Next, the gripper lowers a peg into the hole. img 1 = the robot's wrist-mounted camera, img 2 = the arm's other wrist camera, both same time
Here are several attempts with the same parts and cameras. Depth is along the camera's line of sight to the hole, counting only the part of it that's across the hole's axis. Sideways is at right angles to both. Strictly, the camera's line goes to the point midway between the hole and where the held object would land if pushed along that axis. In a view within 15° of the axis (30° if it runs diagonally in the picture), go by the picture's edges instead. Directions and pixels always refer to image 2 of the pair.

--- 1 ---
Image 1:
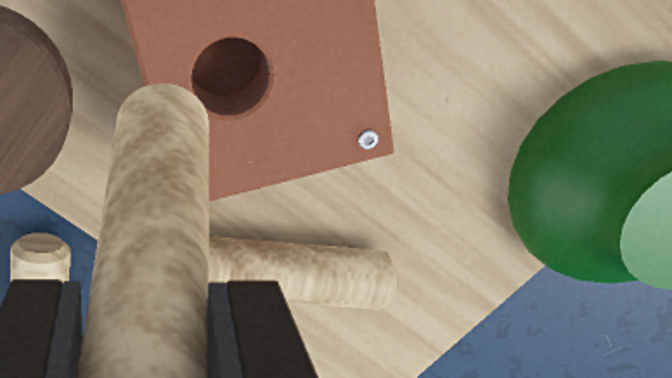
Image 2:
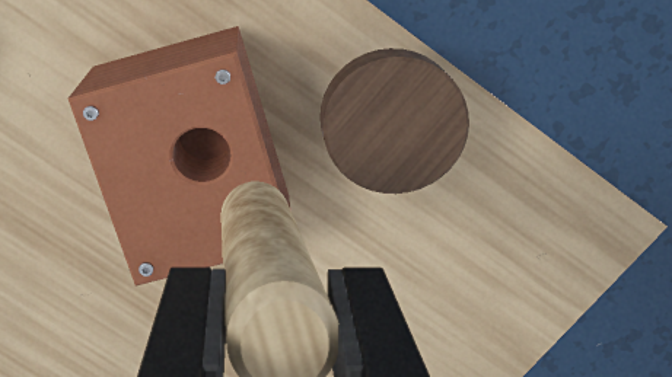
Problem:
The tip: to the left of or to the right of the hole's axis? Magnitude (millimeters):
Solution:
15.1 mm right

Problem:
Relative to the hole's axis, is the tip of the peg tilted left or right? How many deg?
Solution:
2.1 degrees left

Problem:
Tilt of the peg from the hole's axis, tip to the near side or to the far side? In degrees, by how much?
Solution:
13.9 degrees to the far side

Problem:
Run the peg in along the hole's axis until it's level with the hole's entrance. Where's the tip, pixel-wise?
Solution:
[254, 158]

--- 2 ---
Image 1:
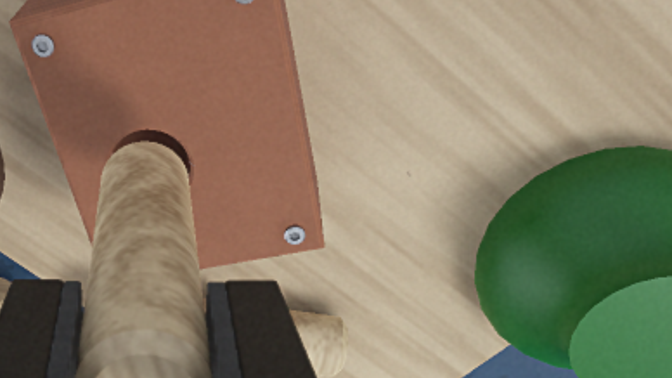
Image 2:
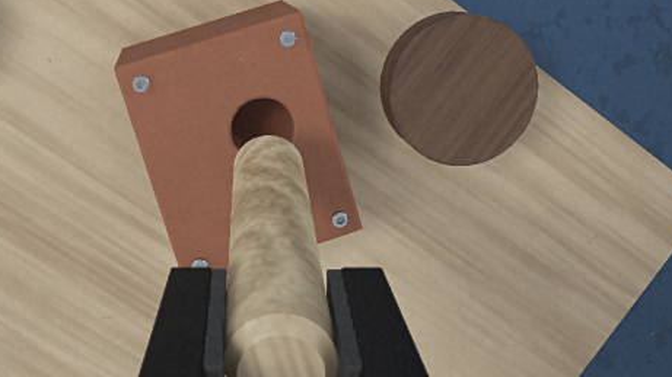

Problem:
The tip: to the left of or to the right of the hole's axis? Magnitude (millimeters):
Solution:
2.3 mm left

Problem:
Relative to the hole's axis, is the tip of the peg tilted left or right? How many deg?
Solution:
8.5 degrees right

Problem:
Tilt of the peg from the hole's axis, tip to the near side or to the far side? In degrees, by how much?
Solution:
2.5 degrees to the near side

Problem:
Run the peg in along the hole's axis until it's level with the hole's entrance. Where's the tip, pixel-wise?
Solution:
[260, 146]

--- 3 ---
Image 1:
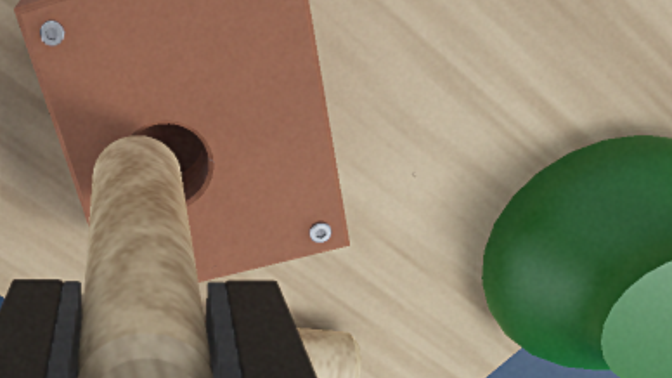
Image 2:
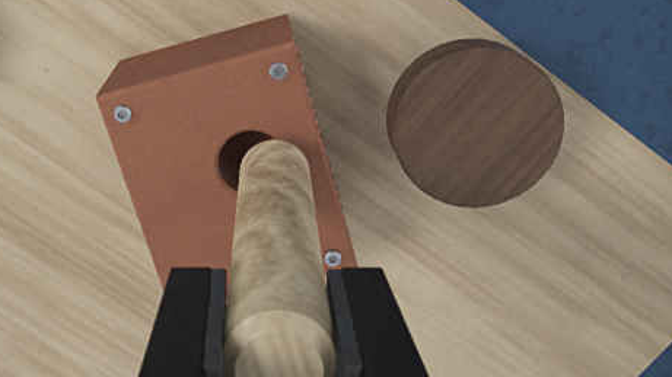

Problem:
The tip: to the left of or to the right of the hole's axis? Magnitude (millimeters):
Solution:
5.5 mm right

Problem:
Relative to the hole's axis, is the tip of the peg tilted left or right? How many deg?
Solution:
1.4 degrees right

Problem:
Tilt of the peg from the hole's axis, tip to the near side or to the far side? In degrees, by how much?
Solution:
1.4 degrees to the far side

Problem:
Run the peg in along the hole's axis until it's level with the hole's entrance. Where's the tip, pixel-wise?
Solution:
[274, 163]

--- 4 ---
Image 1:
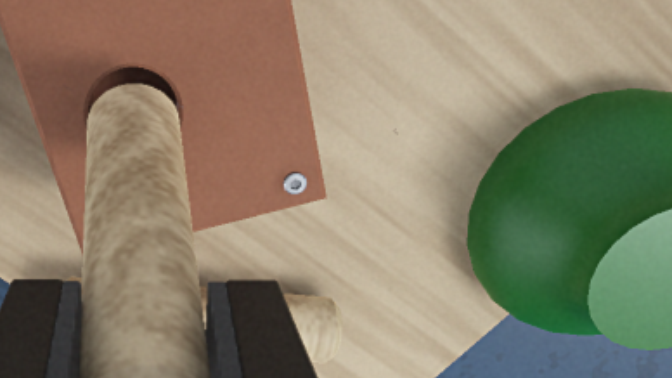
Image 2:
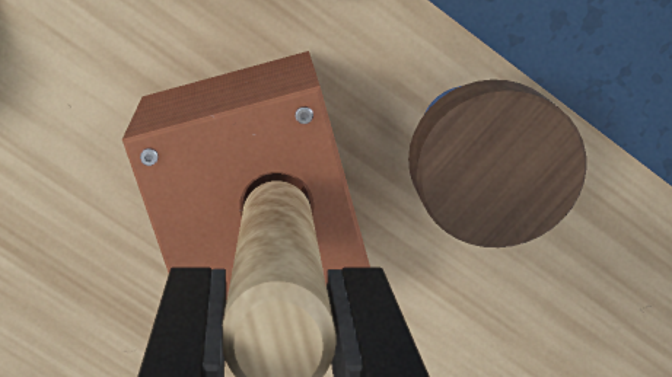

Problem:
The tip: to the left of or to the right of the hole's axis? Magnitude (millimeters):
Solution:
0.0 mm

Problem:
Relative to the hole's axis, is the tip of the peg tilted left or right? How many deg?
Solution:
1.1 degrees right

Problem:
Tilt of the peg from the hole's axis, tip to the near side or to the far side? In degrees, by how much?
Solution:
13.8 degrees to the far side

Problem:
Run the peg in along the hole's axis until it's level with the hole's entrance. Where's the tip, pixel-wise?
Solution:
[276, 206]

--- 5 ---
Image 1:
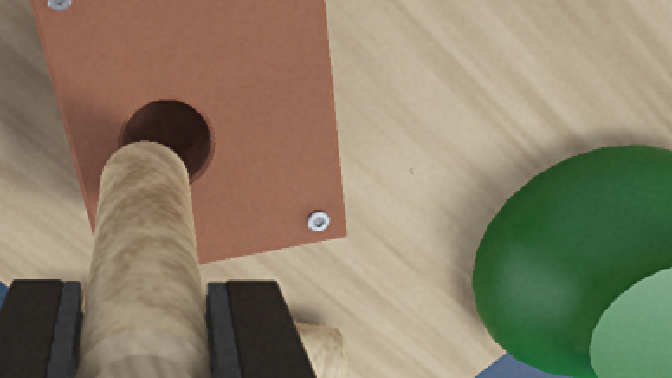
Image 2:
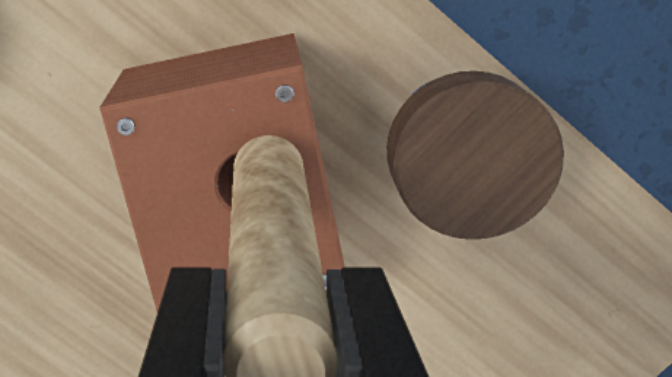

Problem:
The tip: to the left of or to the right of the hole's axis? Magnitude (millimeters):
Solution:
4.3 mm right

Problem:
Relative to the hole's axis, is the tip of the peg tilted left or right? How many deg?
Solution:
0.0 degrees

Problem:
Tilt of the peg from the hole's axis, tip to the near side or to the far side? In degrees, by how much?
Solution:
0.0 degrees

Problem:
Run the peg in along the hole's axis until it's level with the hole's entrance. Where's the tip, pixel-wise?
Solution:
[268, 160]
